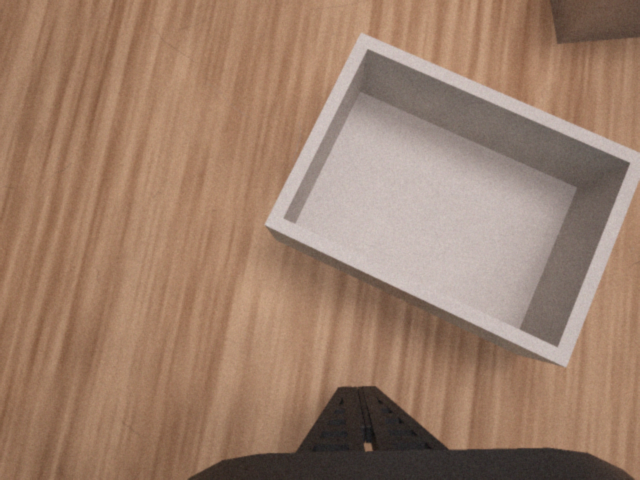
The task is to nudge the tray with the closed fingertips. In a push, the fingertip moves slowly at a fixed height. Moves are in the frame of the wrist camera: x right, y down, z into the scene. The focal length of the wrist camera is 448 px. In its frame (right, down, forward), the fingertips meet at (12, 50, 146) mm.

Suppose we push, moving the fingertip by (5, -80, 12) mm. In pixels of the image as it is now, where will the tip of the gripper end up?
(368, 154)

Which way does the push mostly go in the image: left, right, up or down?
up

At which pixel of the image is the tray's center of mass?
(440, 205)

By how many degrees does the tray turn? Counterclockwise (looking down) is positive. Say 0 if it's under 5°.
-36

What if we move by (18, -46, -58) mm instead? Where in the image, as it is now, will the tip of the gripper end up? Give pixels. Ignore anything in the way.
(474, 260)

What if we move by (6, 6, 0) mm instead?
(376, 411)
